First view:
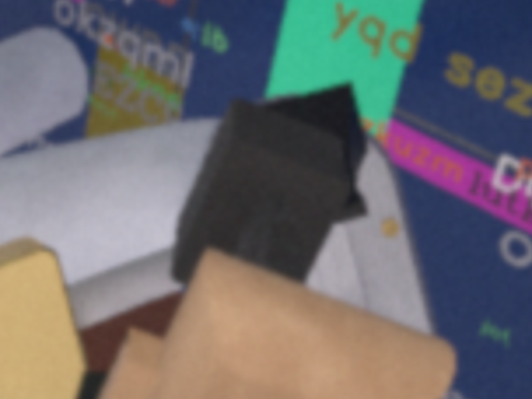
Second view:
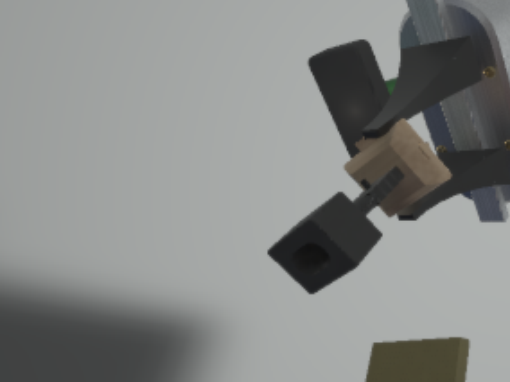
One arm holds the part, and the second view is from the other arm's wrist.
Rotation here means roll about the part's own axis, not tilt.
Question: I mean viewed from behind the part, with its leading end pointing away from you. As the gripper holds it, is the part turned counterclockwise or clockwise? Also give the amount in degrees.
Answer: clockwise, 24°

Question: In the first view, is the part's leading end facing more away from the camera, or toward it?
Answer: away

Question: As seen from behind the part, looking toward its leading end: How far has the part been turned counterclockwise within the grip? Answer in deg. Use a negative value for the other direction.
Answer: -24

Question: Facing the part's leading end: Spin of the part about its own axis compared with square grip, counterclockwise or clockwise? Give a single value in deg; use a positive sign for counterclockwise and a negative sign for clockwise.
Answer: 24

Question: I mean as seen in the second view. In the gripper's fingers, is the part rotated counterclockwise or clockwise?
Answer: counterclockwise
